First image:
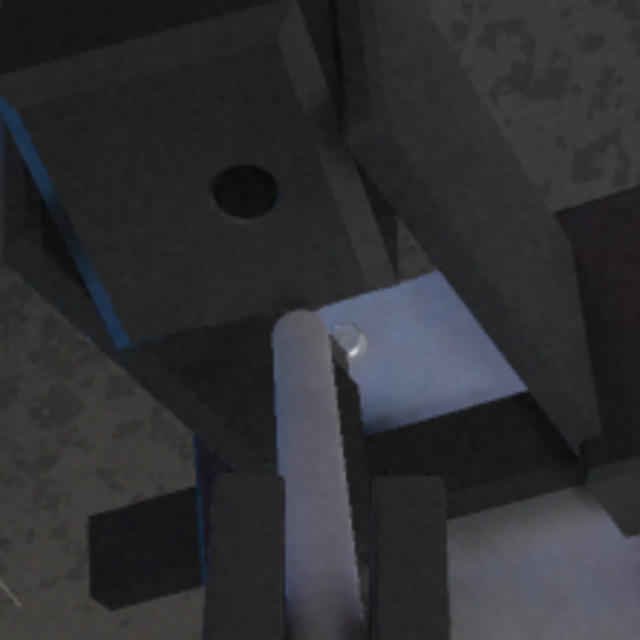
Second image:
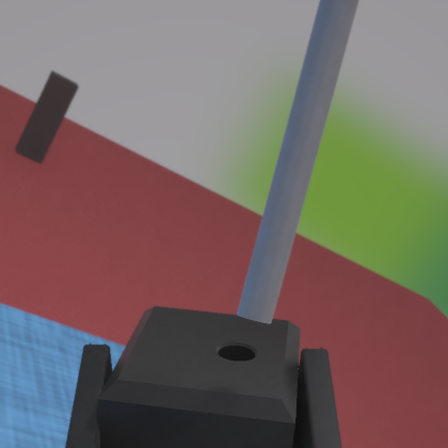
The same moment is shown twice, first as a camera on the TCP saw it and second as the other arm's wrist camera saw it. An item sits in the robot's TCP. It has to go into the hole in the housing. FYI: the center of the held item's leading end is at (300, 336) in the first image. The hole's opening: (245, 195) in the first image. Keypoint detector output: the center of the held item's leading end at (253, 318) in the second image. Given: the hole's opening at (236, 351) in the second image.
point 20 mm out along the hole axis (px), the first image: (234, 360)
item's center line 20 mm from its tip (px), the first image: (308, 432)
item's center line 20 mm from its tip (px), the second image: (296, 158)
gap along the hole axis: 8.9 mm
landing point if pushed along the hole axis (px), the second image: (247, 380)
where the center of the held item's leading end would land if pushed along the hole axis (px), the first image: (302, 266)

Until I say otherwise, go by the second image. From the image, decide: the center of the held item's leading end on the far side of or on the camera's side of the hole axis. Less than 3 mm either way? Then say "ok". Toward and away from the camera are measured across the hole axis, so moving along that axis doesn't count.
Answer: camera's side

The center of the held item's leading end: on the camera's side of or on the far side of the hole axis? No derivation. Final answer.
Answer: camera's side

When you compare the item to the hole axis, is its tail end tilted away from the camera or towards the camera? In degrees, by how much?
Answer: 19° away

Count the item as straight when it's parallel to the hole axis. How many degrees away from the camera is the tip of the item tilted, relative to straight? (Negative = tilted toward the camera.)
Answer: -19°

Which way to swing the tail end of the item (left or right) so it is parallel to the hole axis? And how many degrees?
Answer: 10° left

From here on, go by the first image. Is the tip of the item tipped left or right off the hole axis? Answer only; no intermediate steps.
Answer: left
